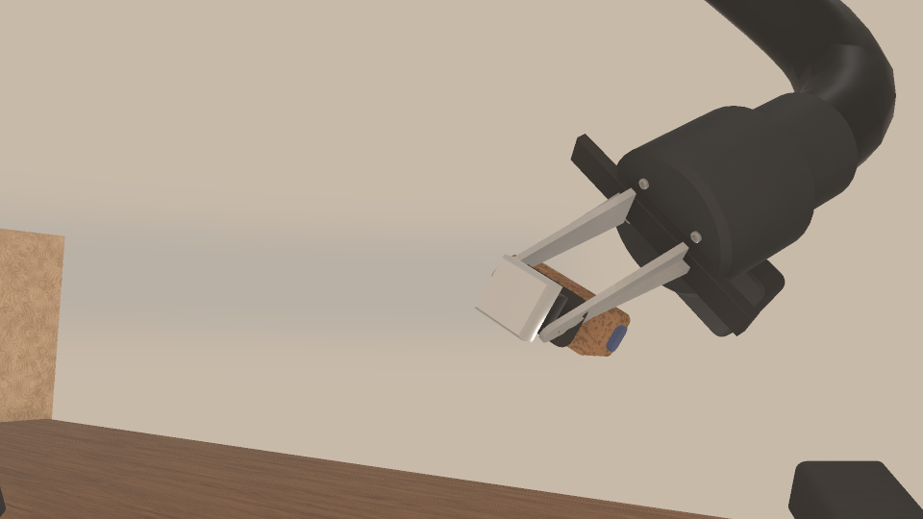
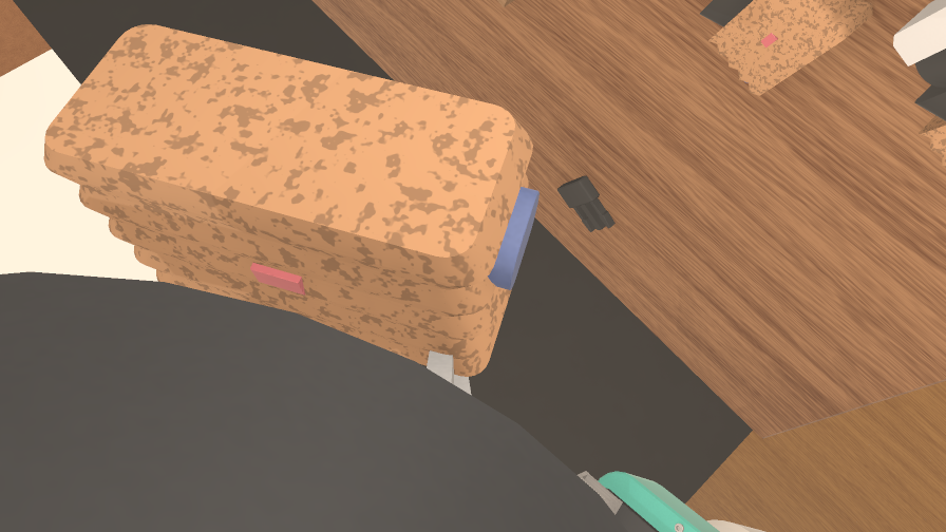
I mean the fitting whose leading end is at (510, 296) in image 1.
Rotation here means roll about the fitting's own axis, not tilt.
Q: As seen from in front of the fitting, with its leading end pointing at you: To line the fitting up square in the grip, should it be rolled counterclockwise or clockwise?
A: clockwise

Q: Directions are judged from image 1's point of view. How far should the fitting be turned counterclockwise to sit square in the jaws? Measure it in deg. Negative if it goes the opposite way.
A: -17.6

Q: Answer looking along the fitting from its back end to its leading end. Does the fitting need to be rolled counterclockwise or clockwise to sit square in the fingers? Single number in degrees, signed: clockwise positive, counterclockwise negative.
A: -17.6
